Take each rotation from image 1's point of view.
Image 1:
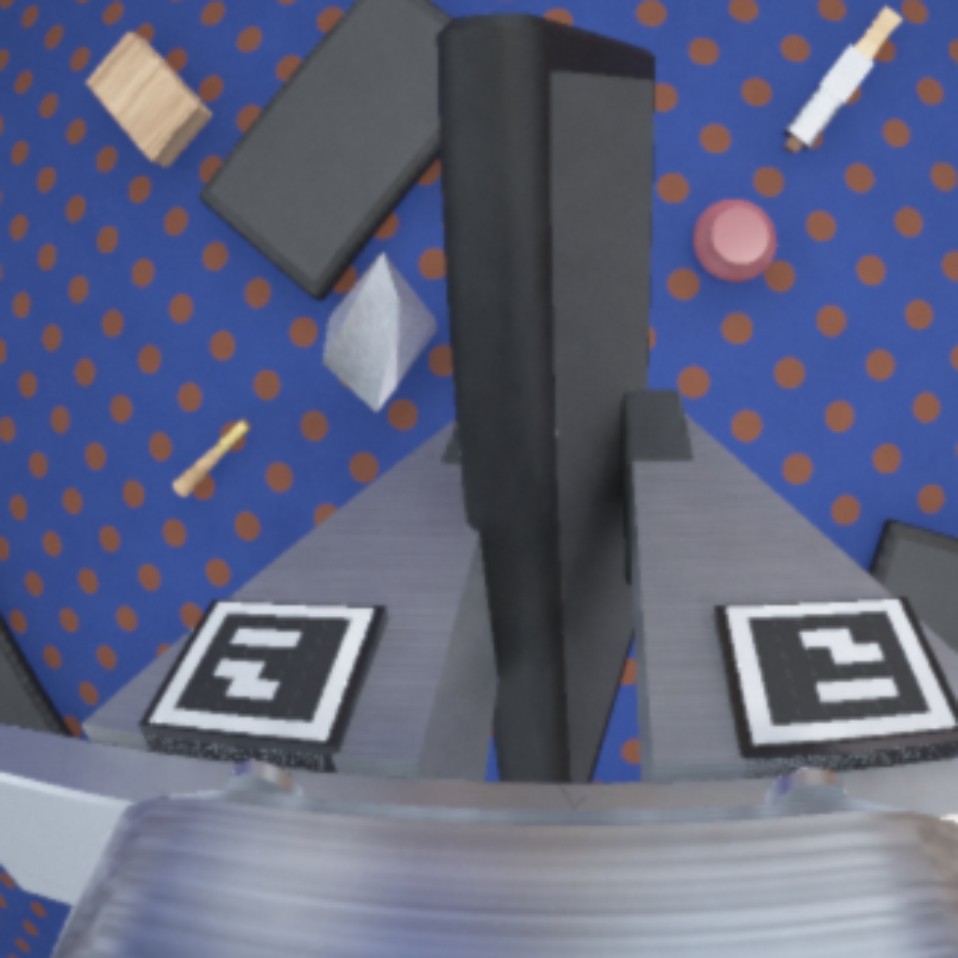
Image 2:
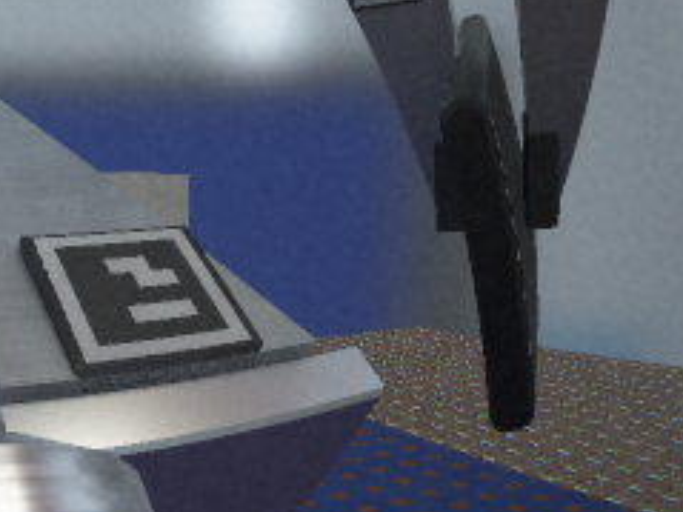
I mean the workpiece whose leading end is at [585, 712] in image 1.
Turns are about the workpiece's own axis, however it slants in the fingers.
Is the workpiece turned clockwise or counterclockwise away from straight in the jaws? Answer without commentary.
Clockwise
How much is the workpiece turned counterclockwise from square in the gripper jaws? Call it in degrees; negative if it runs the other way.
-12.2
